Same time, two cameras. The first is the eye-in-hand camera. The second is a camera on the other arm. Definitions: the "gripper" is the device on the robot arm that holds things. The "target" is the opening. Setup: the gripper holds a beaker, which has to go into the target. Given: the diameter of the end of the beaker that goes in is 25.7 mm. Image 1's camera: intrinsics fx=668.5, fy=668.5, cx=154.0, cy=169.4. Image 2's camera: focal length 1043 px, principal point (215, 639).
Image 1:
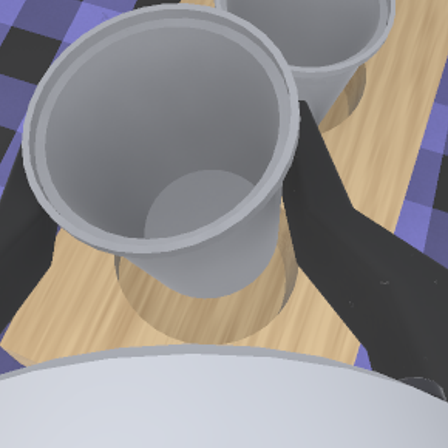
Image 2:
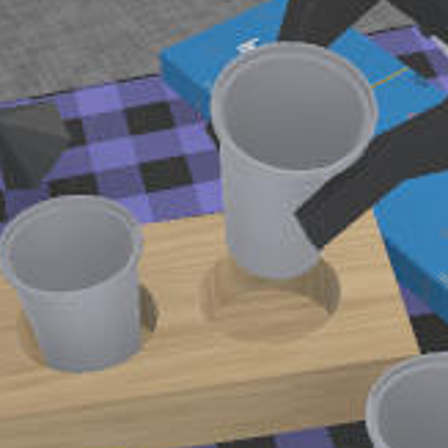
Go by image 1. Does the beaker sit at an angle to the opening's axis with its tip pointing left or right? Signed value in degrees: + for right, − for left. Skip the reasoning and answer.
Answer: 12.8
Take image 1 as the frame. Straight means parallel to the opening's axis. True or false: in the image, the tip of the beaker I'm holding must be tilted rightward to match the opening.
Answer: False
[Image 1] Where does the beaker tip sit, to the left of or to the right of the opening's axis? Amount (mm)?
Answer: 0 mm
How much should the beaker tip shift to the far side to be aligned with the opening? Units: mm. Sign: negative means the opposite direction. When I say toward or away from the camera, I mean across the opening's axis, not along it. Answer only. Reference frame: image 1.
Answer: 2
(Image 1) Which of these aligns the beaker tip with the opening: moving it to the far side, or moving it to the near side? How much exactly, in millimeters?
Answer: 2 mm to the far side
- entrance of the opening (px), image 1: (206, 251)
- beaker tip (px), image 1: (207, 230)
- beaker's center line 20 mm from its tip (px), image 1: (187, 186)
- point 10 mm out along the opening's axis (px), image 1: (209, 235)
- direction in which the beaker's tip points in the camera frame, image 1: [0.23, 0.42, 0.88]
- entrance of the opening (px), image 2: (269, 292)
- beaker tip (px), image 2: (275, 237)
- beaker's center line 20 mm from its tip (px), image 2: (283, 180)
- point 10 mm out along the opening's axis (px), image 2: (268, 262)
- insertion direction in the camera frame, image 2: [0.06, 0.49, 0.87]
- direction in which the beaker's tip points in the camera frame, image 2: [-0.05, 0.31, 0.95]
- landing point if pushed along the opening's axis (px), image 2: (276, 291)
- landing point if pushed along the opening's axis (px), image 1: (202, 259)
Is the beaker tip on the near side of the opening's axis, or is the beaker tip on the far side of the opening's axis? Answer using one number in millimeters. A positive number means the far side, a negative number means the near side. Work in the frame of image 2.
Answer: 0
